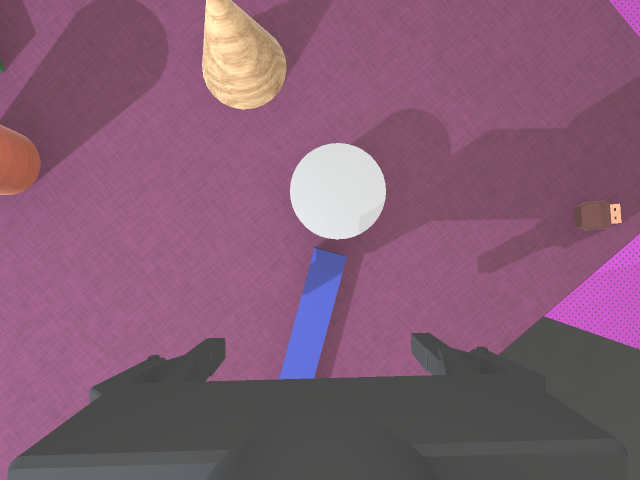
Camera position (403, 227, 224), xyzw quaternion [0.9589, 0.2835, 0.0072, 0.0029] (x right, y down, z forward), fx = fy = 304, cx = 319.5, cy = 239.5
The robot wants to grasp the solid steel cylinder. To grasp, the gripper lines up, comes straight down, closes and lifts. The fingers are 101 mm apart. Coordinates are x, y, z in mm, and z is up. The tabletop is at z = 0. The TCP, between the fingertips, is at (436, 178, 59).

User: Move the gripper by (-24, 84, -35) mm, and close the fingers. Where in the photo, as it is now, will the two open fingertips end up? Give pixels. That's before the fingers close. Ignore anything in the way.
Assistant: (280, 200) and (433, 197)

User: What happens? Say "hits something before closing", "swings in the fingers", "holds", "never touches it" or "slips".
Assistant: holds
